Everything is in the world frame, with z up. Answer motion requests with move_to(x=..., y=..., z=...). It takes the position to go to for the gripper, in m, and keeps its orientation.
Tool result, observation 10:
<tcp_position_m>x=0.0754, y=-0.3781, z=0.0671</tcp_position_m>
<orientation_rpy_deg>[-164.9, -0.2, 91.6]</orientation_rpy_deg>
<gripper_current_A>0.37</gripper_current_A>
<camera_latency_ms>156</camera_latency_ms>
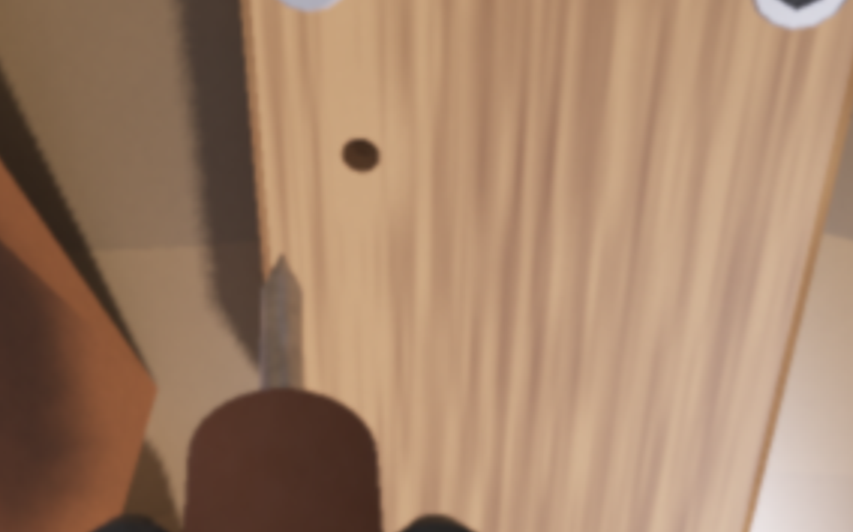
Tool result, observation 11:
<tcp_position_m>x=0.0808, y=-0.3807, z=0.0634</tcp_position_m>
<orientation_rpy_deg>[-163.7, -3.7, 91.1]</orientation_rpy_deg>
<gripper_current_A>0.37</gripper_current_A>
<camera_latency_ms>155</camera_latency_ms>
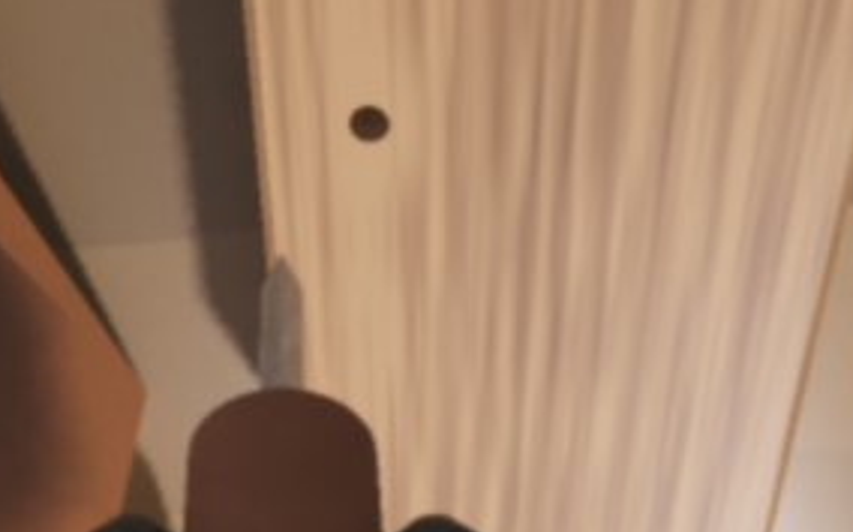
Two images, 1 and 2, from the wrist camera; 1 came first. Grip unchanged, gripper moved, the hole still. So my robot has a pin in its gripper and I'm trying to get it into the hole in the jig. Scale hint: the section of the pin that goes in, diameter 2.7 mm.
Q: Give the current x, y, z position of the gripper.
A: x=0.0808, y=-0.3807, z=0.0634

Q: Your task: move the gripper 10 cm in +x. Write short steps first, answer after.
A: Now at x=0.0808, y=-0.3807, z=0.0634
Move by x=0.1000, y=0.0000, z=0.0000
x: 0.0808 + 0.1000 = 0.1808
y: -0.3807 + 0.0000 = -0.3807
z: 0.0634 + 0.0000 = 0.0634
Final answer: move_to(x=0.1808, y=-0.3807, z=0.0634)
